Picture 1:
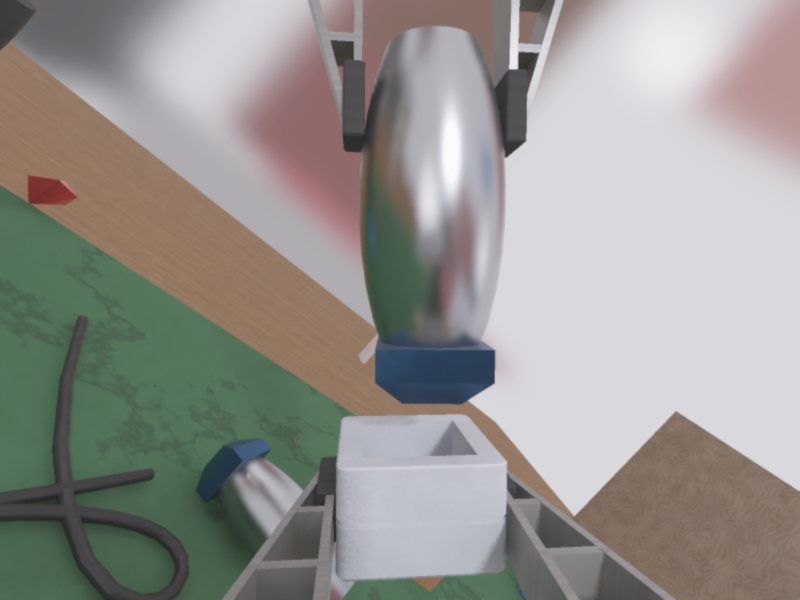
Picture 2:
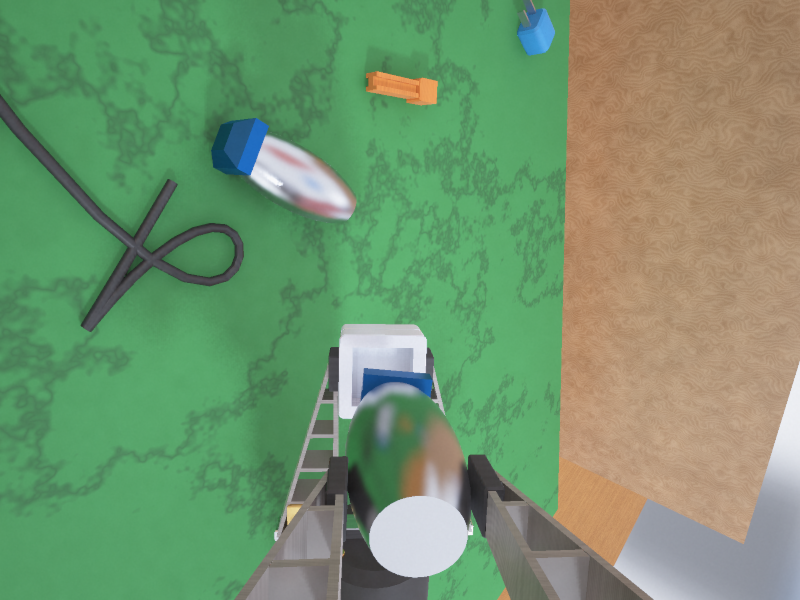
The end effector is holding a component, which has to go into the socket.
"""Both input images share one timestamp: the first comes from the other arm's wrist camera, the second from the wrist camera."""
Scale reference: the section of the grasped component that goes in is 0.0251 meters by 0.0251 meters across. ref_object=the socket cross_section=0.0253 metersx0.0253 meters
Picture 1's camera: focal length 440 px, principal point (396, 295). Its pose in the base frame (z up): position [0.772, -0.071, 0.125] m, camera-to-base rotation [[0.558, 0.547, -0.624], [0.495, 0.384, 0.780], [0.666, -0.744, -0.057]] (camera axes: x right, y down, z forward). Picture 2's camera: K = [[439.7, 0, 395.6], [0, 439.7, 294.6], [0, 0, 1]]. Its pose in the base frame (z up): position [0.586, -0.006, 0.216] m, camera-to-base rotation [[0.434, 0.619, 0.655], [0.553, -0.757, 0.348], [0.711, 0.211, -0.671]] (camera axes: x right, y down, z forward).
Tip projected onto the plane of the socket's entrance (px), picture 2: (389, 386)
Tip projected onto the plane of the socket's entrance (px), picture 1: (429, 442)

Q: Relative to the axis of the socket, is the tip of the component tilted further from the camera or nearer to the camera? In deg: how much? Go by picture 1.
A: 1° further
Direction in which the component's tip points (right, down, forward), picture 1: [-0.01, 1.00, 0.04]
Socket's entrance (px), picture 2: (382, 377)
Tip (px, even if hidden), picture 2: (391, 396)

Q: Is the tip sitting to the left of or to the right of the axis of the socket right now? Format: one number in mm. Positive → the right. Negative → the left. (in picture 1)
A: 4
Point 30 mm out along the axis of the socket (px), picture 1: (414, 314)
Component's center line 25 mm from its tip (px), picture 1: (430, 290)

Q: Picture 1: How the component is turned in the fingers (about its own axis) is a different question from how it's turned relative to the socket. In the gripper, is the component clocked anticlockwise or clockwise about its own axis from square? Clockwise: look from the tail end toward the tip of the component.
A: Clockwise
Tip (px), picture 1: (429, 396)
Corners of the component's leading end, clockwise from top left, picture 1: (401, 388), (453, 389), (461, 404), (402, 404)

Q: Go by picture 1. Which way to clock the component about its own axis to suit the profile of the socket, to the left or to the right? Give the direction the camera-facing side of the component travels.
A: Right
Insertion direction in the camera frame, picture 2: [-0.09, -0.13, 0.99]
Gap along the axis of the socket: 11 mm
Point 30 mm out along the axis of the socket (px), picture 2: (387, 404)
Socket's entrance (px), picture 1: (413, 436)

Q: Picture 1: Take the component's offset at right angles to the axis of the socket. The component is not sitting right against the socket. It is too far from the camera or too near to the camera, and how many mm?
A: Too near to the camera, by 4 mm.

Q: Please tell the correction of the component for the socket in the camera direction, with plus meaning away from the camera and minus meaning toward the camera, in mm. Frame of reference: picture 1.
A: +4 mm

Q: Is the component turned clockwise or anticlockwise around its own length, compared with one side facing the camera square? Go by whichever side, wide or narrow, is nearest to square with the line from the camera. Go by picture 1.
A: Anticlockwise
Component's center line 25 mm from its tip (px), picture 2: (397, 424)
